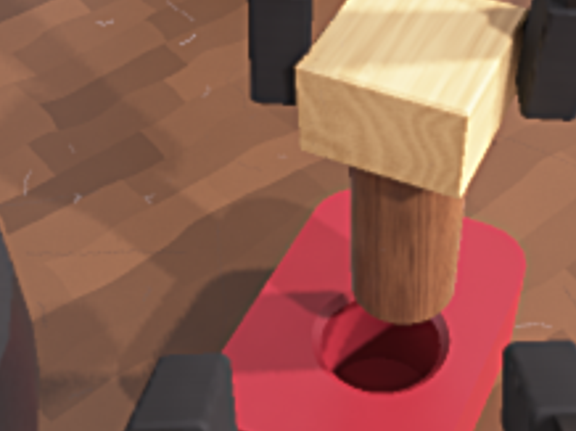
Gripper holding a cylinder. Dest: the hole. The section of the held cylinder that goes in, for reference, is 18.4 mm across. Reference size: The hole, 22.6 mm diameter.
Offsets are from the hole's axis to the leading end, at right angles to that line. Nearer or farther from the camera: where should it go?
nearer
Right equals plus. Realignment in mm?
-3.6 mm
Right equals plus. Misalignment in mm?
3.6 mm
